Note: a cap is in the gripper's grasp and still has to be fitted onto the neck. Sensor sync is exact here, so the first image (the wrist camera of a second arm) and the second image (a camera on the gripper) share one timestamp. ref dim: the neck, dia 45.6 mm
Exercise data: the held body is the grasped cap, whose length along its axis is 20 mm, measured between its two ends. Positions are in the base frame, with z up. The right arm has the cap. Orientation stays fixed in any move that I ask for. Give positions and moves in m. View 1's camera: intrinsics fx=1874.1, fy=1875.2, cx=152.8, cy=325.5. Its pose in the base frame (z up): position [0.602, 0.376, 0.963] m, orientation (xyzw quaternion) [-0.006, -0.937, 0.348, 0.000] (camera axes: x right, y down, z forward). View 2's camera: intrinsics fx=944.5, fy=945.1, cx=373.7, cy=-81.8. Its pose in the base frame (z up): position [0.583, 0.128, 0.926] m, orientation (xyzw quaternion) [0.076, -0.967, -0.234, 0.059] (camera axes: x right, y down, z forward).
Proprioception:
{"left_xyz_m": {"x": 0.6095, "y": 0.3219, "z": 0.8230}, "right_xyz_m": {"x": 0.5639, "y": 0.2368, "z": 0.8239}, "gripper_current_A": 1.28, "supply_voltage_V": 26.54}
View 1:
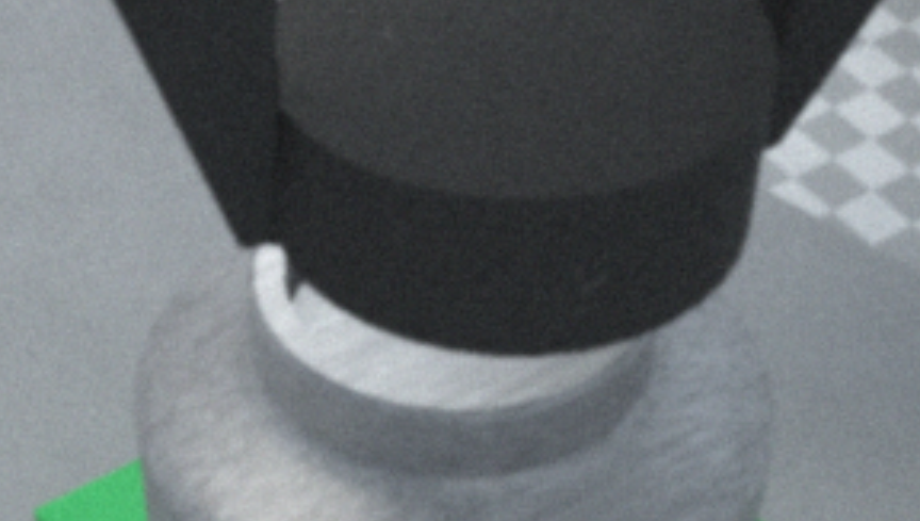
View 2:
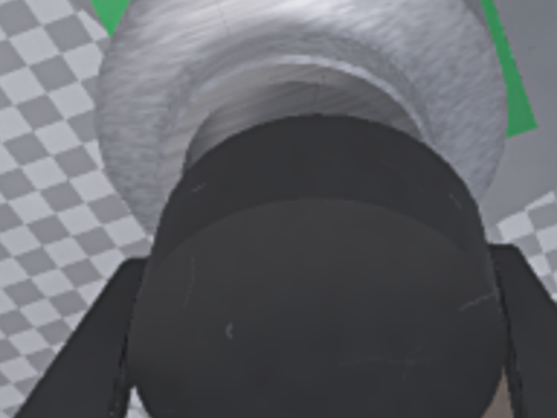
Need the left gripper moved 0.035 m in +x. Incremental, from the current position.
{"x": 0.0350, "y": 0.0000, "z": 0.0000}

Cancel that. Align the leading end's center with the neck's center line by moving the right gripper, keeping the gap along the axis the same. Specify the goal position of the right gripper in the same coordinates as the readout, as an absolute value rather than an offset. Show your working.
Now at {"x": 0.5639, "y": 0.2368, "z": 0.8239}
Move by {"x": 0.0047, "y": -0.0033, "z": -0.0008}
x: 0.5639 + 0.0047 = 0.5686
y: 0.2368 - 0.0033 = 0.2335
z: 0.8239 - 0.0008 = 0.8231
Final answer: {"x": 0.5686, "y": 0.2335, "z": 0.8231}

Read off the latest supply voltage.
26.54 V
